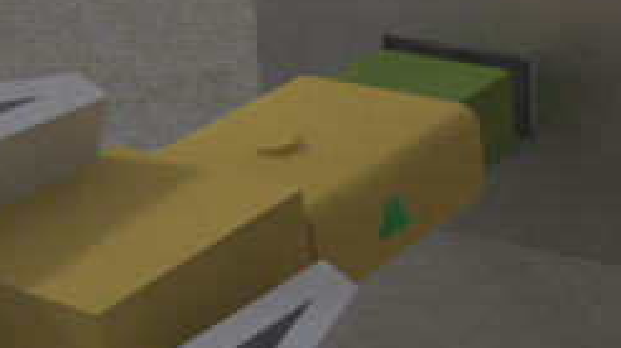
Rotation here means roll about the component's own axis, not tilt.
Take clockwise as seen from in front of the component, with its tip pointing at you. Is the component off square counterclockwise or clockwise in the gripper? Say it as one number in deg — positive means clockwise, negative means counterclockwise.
26.1

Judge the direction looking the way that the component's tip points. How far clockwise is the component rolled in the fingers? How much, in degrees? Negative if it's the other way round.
-26.1
